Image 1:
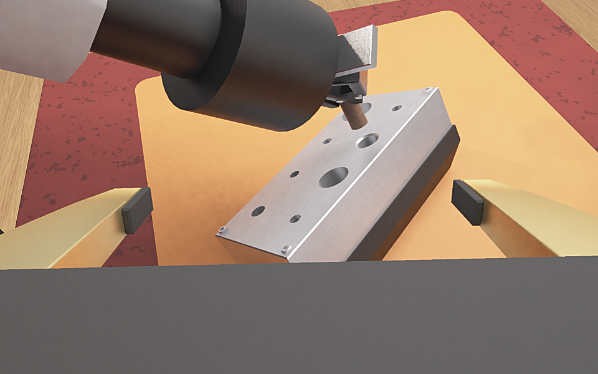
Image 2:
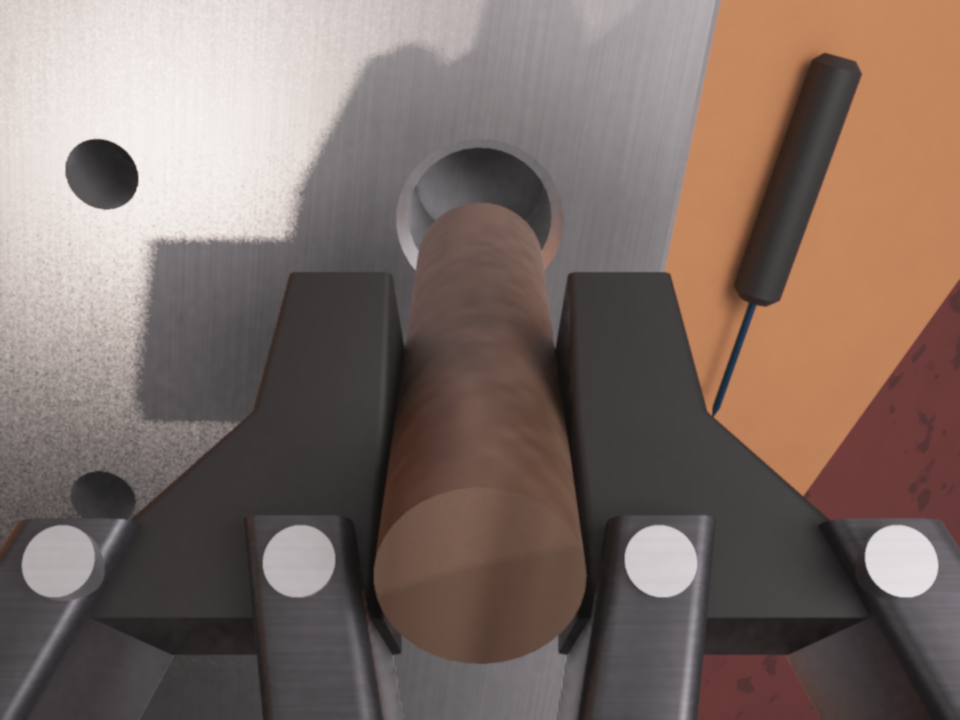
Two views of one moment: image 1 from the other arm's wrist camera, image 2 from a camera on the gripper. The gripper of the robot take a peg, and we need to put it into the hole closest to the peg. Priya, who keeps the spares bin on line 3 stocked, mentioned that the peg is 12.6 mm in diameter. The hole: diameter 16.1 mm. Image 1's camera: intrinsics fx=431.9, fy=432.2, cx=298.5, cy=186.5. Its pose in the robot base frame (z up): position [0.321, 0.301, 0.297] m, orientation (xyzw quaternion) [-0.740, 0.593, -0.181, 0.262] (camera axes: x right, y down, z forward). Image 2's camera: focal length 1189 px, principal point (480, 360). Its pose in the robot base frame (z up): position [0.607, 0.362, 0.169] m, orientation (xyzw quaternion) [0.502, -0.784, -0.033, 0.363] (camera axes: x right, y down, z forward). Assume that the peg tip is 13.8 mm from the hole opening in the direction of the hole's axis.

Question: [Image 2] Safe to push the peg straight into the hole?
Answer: Yes. It's lined up and straight, so slide it straight in.
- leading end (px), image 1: (359, 124)
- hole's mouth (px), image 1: (366, 140)
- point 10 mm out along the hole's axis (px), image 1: (361, 129)
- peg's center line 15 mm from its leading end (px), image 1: (350, 106)
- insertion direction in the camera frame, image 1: [0.46, 0.76, 0.45]
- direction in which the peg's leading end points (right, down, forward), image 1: [0.46, 0.76, 0.46]
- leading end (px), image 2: (479, 262)
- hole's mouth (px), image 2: (479, 221)
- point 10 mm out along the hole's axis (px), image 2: (479, 251)
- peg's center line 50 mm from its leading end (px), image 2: (480, 537)
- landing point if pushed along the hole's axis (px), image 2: (479, 220)
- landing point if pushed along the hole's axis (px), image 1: (367, 140)
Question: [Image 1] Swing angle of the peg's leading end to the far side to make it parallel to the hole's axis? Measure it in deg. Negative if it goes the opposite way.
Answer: 0
